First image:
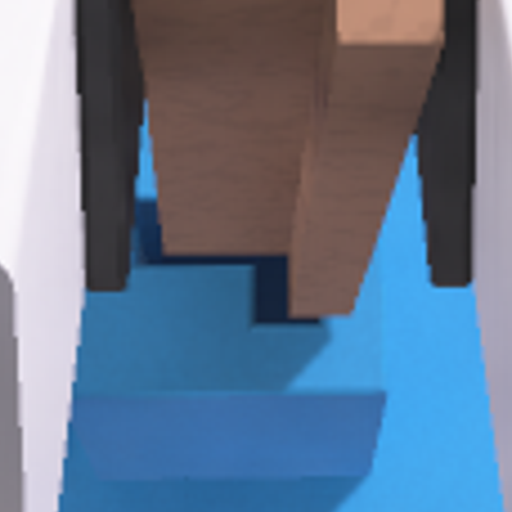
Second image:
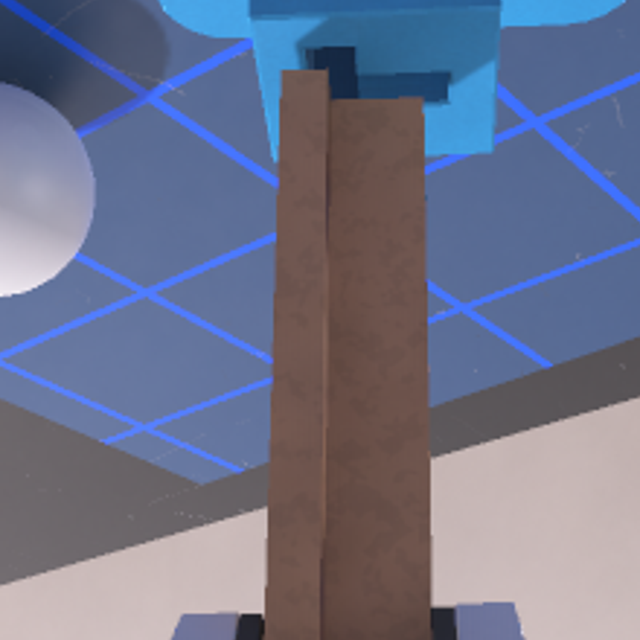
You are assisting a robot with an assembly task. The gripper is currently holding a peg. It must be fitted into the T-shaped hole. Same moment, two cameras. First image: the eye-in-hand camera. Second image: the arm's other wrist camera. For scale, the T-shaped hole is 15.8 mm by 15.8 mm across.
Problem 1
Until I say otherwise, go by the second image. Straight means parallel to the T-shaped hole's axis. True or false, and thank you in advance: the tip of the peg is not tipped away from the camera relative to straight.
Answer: False

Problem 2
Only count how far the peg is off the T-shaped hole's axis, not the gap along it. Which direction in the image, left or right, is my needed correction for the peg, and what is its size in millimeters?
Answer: Right, 2.8 mm

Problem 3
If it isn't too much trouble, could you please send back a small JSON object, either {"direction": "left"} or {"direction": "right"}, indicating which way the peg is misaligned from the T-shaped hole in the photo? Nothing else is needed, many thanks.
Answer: {"direction": "left"}
